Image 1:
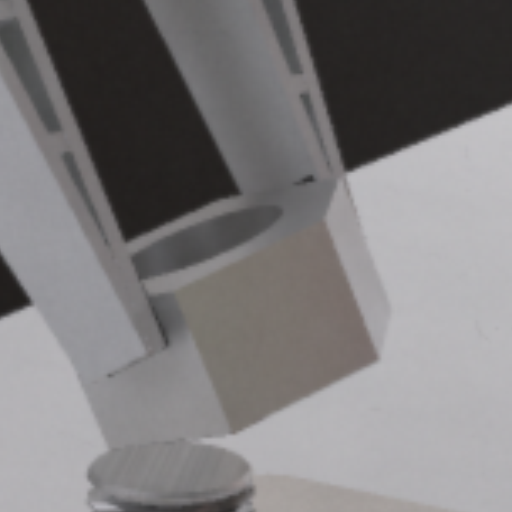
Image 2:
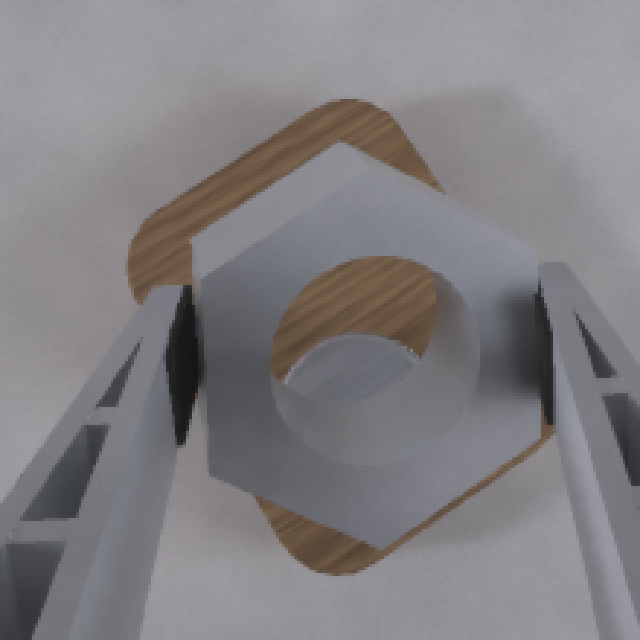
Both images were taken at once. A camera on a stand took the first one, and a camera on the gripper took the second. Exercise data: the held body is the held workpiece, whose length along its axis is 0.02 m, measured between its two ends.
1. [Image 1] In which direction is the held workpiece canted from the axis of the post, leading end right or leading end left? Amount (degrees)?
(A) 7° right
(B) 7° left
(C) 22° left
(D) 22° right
D

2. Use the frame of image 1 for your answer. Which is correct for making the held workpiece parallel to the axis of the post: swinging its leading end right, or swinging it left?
Left

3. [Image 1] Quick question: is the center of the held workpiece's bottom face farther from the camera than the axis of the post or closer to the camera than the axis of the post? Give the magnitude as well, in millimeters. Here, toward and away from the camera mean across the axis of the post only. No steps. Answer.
Closer, 8.7 mm

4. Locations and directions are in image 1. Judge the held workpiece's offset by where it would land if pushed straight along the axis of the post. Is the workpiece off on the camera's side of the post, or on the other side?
the camera's side
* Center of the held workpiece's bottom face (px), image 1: [254, 379]
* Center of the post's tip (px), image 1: [170, 466]
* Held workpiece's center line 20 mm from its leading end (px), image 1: [199, 245]
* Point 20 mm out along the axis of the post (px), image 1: [171, 329]
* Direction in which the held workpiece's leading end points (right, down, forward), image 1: [0.33, 0.89, 0.31]
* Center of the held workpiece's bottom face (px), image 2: [345, 310]
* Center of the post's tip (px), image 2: [357, 418]
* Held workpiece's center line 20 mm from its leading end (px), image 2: [375, 360]
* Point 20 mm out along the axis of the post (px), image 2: [349, 427]
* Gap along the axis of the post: 15.7 mm
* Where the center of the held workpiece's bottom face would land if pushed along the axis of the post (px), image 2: [351, 314]
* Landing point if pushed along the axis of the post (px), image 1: [252, 488]

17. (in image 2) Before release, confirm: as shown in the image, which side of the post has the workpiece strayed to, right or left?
Left

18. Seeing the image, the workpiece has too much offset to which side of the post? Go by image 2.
The left
